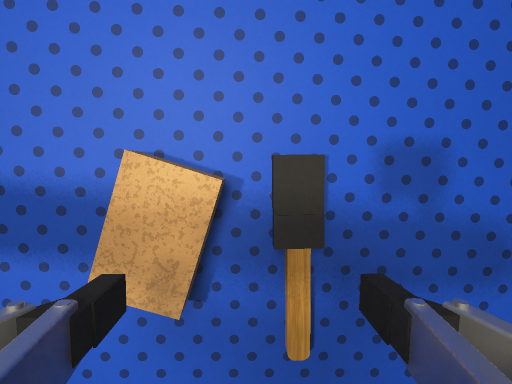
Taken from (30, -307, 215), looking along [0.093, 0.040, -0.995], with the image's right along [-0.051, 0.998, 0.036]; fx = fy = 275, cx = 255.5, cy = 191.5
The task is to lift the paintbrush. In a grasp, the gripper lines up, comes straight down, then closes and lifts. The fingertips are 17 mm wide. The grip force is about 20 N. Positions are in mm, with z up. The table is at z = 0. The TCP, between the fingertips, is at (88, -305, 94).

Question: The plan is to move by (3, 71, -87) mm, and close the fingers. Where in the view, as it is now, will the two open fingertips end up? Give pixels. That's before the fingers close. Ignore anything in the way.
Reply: (267, 247) and (402, 247)

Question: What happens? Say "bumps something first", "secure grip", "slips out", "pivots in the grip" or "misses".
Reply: secure grip

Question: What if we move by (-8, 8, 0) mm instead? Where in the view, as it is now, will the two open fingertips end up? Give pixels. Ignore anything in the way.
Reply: (145, 275) and (379, 275)

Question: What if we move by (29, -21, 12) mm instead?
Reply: (63, 370) and (318, 367)

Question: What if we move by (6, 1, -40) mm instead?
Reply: (157, 272) and (333, 272)

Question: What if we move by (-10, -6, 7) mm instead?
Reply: (103, 275) and (353, 275)

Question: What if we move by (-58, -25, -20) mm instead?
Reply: (93, 161) and (305, 164)

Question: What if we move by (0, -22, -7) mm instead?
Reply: (85, 284) and (310, 283)

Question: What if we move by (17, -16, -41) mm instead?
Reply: (129, 287) and (305, 287)
